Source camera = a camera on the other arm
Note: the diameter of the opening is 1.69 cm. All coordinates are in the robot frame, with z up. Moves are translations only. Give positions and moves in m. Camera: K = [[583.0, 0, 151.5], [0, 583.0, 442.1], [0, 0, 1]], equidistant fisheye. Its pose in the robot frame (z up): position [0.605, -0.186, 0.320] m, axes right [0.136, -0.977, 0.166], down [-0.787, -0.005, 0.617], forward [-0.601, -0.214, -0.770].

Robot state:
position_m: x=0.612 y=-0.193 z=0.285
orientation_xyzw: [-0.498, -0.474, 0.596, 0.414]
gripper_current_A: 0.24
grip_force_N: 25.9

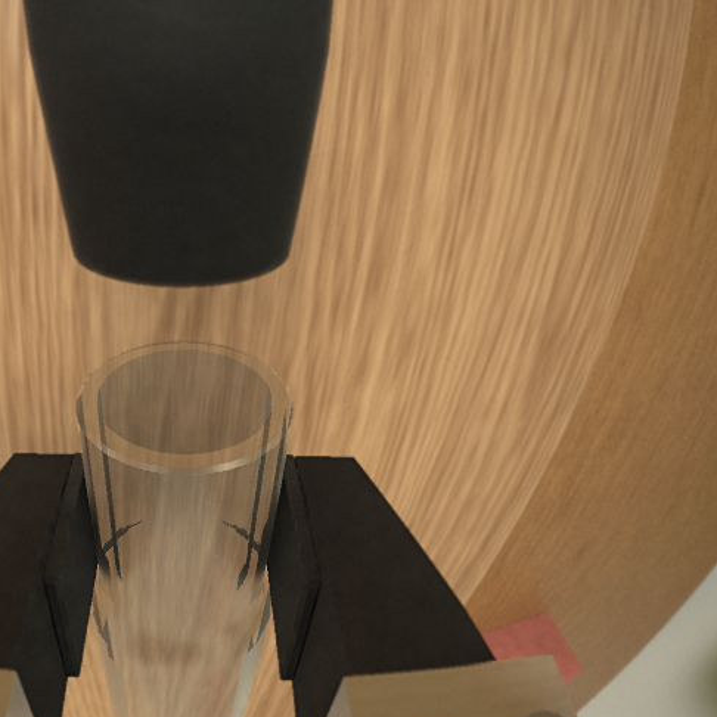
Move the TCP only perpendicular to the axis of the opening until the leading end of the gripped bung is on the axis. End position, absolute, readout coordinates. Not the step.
x=0.613 y=-0.195 z=0.275
